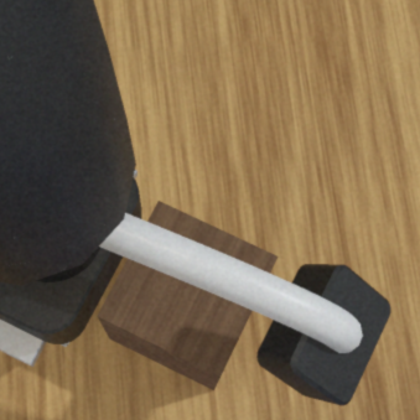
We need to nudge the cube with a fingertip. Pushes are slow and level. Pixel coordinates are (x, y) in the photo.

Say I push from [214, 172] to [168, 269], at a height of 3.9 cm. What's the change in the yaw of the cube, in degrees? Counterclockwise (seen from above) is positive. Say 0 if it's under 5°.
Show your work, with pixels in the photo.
In the photo, it goes mostly down.
The center of mass is at [187, 300].
The push's line passes left of the center of mass.
Pushing down, left of the center of mass, turns it counterclockwise.
Answer: 12
